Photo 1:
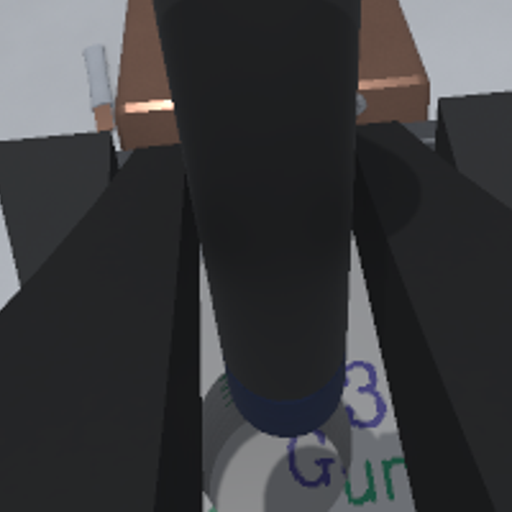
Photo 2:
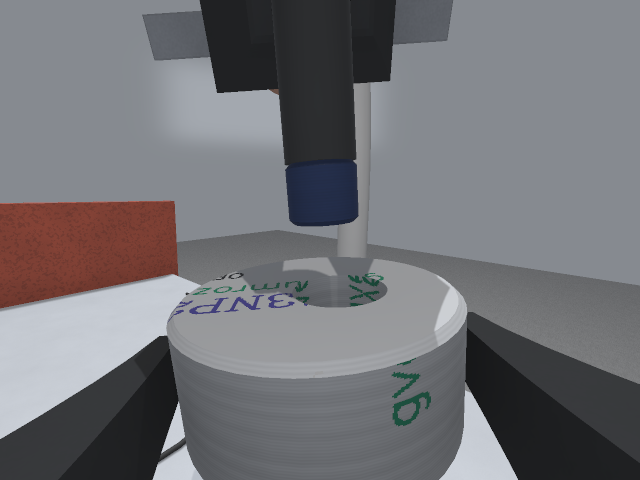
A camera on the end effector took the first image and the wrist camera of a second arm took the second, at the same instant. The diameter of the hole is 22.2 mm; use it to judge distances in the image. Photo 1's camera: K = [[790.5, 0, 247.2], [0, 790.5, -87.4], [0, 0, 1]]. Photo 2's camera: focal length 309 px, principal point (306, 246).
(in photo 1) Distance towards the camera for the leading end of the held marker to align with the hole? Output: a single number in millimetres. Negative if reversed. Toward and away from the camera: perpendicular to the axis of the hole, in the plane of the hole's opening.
2

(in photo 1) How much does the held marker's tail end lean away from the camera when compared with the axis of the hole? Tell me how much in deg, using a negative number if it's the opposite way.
0

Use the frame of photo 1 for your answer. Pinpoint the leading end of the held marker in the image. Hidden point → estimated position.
(286, 373)

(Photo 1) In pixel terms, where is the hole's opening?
(272, 438)

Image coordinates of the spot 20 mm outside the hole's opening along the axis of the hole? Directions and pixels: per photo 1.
(265, 381)

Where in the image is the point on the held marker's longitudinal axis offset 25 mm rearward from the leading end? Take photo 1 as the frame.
(279, 281)

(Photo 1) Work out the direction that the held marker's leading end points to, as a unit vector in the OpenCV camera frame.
[0.06, 0.77, 0.64]

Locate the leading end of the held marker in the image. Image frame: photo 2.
(324, 222)

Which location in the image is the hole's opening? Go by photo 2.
(339, 289)

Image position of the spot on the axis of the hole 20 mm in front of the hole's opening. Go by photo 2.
(334, 203)

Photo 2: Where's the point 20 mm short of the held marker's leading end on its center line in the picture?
(318, 125)

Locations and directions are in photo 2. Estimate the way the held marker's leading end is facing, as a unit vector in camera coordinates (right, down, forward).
[0.07, 0.98, 0.19]

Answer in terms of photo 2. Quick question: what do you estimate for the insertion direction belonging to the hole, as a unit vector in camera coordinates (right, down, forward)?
[0.07, 0.98, 0.19]

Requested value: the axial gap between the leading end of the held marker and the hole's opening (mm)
16

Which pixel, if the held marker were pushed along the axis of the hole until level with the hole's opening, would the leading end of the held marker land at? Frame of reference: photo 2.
(328, 292)

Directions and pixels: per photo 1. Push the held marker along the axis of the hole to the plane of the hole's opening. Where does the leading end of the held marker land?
(289, 419)

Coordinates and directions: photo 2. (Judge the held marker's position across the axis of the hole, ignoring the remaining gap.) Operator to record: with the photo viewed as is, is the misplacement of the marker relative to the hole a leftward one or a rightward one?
Leftward

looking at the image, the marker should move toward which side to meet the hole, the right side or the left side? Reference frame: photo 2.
the right side
